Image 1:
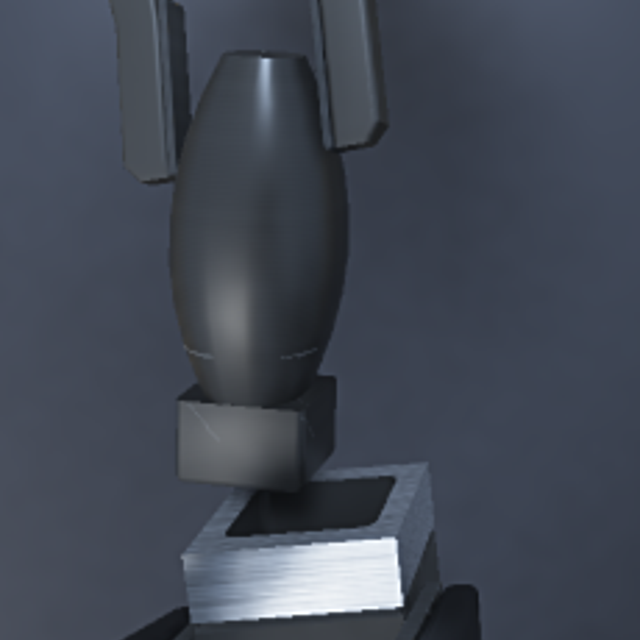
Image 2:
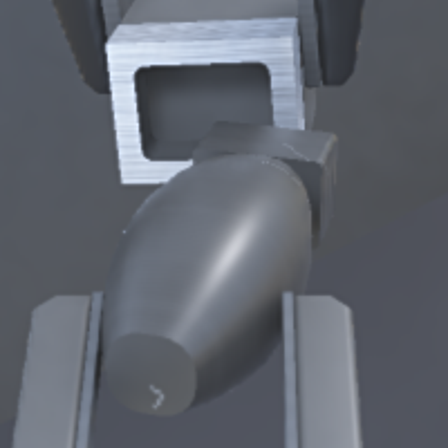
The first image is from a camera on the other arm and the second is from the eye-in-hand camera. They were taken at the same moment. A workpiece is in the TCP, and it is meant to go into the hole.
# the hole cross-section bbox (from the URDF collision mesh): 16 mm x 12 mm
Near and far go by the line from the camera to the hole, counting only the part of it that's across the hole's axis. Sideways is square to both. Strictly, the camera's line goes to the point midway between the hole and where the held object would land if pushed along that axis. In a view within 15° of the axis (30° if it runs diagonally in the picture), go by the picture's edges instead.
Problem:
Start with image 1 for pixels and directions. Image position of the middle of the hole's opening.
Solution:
(314, 505)

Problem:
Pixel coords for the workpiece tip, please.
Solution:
(257, 467)

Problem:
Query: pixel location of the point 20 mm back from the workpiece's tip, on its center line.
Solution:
(260, 298)

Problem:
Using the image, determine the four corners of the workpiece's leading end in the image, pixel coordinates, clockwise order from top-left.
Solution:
(177, 481), (219, 443), (333, 453), (299, 493)

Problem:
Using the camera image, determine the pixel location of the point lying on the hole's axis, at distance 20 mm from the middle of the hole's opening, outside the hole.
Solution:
(294, 328)

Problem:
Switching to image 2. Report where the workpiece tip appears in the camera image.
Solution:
(275, 166)

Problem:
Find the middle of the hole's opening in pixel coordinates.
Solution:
(204, 112)

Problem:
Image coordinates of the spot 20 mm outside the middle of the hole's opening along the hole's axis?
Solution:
(177, 180)

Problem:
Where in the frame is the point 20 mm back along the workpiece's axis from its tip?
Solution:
(231, 239)

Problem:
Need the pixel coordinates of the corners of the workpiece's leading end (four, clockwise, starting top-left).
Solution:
(218, 120), (335, 133), (332, 213), (217, 199)

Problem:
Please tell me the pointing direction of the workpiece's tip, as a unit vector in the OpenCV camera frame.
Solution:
[0.24, -0.34, 0.91]

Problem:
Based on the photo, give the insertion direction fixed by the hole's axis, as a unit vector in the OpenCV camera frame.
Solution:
[0.11, -0.35, 0.93]

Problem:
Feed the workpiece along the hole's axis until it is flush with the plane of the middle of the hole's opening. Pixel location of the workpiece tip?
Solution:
(276, 159)

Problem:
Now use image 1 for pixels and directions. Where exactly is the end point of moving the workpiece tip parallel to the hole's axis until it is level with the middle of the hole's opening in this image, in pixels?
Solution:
(260, 485)

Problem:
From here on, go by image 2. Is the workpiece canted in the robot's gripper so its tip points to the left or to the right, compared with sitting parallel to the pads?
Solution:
right

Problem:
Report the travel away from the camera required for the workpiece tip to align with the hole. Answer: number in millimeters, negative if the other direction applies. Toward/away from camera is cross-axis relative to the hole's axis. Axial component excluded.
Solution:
-2.9

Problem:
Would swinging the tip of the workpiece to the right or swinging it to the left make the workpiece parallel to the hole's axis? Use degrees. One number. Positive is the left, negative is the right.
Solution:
7

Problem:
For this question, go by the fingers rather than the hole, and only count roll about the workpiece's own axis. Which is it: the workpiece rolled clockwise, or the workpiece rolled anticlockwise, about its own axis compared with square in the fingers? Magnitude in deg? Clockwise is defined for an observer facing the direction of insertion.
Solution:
1 degree clockwise

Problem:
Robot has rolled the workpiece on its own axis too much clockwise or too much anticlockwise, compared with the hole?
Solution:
clockwise

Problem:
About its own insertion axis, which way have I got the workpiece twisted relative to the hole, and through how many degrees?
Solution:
Clockwise, through 5 degrees.

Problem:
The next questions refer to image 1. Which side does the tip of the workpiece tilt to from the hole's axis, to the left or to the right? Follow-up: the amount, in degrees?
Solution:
7 degrees left

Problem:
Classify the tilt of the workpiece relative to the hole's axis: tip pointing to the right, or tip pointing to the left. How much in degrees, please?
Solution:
7 degrees left
